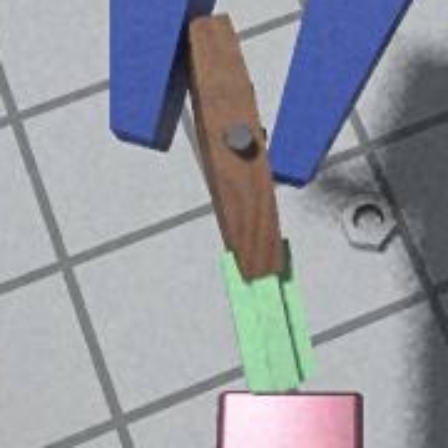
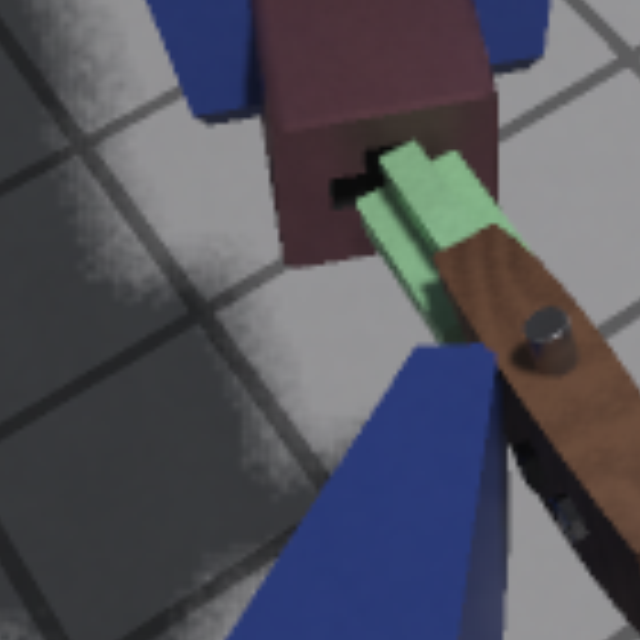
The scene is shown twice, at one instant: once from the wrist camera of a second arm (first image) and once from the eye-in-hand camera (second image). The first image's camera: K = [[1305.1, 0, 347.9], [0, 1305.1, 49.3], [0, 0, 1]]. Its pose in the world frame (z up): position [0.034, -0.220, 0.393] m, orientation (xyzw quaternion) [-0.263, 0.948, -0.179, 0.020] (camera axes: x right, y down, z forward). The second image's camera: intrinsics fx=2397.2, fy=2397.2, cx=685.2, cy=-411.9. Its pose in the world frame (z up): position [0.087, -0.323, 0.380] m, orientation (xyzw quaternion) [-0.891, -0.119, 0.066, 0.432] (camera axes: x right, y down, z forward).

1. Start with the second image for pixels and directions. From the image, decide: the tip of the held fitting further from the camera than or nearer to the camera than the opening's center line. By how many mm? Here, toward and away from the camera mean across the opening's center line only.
1 mm nearer

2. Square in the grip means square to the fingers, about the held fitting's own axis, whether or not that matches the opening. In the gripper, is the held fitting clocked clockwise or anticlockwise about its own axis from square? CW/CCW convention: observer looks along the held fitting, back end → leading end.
Anticlockwise

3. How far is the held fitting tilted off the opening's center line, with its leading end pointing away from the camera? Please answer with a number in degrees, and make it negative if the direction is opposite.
14

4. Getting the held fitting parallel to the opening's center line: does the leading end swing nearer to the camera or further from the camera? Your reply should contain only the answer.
Nearer

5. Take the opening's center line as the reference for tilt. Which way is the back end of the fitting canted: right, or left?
It's canted right.

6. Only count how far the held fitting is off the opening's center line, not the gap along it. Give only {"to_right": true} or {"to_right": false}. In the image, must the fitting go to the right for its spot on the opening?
{"to_right": false}

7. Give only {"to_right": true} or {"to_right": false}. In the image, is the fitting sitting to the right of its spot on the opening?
{"to_right": true}

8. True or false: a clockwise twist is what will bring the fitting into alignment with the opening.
True

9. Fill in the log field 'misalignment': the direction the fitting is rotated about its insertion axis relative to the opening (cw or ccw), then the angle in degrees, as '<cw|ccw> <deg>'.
ccw 10
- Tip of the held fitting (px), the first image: (283, 384)
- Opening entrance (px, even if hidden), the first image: (293, 398)
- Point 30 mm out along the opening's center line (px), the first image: (298, 124)
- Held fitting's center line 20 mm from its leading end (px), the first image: (242, 196)
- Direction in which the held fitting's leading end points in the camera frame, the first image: [0.22, 0.97, -0.08]
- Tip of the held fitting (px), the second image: (409, 189)
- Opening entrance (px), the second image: (390, 185)
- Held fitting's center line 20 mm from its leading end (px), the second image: (536, 371)
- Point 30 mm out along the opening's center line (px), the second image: (475, 606)
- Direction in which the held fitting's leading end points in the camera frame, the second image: [-0.46, -0.32, 0.83]
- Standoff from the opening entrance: 1 mm
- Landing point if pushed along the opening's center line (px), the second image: (406, 174)
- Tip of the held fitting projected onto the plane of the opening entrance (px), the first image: (282, 397)

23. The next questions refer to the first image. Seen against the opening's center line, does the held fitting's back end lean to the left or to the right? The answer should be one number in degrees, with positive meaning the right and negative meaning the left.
-14

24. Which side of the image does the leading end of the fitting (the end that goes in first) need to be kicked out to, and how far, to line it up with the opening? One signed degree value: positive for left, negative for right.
14°
